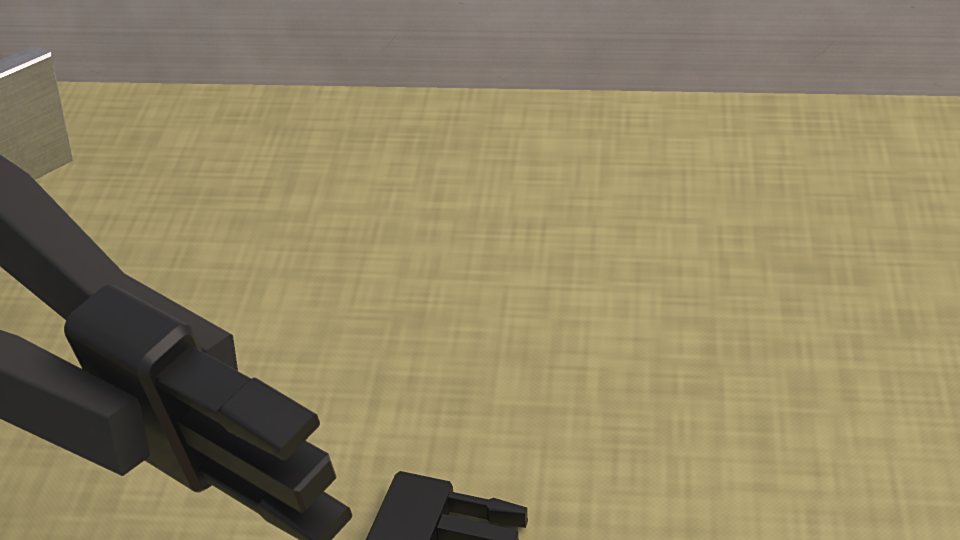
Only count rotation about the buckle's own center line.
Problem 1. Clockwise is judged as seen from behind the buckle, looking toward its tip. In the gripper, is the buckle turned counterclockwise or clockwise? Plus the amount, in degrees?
13° clockwise
